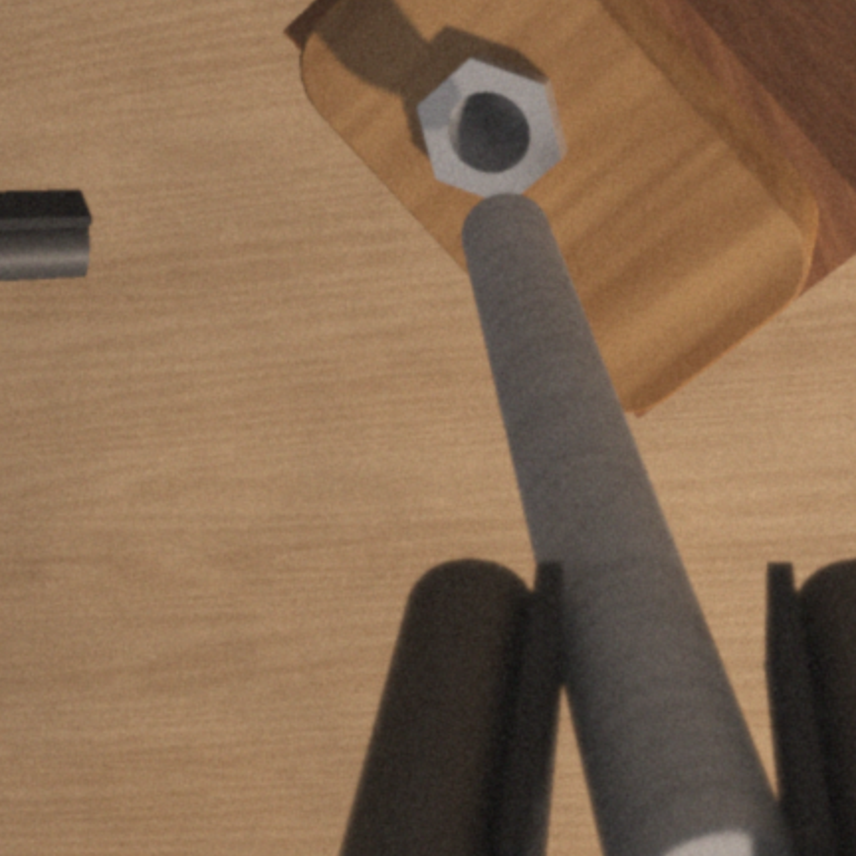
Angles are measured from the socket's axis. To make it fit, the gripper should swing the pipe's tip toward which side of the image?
Right
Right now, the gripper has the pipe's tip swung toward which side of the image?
Left
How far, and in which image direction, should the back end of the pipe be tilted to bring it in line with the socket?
22° to the left
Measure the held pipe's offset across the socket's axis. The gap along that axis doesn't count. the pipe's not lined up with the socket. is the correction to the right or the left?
to the left
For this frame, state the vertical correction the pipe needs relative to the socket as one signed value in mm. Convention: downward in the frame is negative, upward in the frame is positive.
+9.9 mm
